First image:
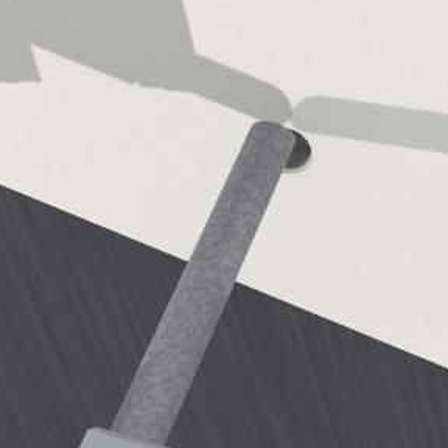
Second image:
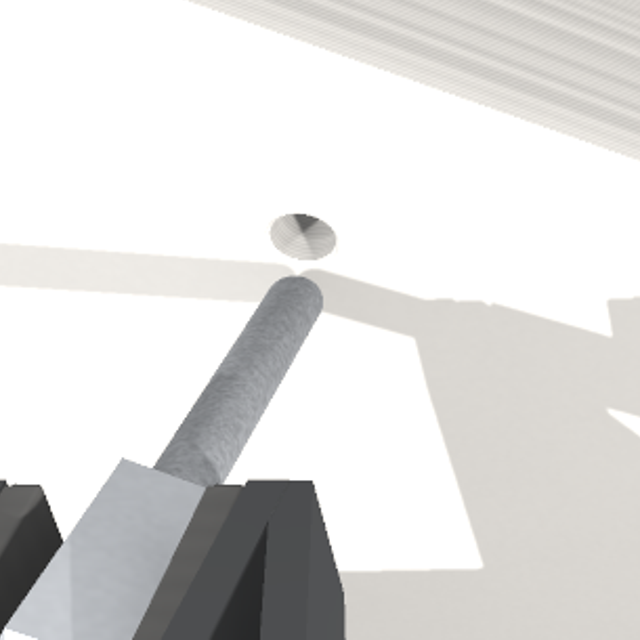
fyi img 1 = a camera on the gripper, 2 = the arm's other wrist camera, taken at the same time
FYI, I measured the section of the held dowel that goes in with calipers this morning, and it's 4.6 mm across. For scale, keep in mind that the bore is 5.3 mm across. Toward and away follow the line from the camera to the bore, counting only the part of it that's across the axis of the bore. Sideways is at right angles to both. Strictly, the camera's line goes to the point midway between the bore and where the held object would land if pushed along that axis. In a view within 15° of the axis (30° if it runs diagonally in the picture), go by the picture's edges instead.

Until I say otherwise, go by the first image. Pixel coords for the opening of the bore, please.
[284, 150]

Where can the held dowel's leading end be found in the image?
[273, 134]

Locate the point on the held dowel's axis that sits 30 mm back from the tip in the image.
[144, 421]

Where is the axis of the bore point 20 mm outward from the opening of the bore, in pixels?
[206, 279]

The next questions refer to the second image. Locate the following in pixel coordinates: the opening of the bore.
[301, 240]

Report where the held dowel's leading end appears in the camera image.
[294, 301]

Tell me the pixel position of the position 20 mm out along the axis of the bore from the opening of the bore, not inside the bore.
[218, 436]

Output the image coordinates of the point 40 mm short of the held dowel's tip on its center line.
[115, 595]

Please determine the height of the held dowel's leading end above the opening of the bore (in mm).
2.8 mm

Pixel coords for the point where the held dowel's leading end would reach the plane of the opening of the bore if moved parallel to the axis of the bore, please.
[305, 276]

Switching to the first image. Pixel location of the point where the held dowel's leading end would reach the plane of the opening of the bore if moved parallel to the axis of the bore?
[283, 118]

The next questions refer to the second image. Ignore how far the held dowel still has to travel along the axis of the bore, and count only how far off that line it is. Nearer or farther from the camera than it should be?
farther

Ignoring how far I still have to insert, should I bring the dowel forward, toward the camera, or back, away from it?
I should bring it forward.

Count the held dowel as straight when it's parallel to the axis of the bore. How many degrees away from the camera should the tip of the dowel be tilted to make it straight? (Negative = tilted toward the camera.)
-21°

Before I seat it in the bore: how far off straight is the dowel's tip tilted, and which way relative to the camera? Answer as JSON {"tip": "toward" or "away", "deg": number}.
{"tip": "away", "deg": 21}

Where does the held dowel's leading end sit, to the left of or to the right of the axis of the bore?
Right

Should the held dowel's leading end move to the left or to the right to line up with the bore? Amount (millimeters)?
Left, 1.4 mm
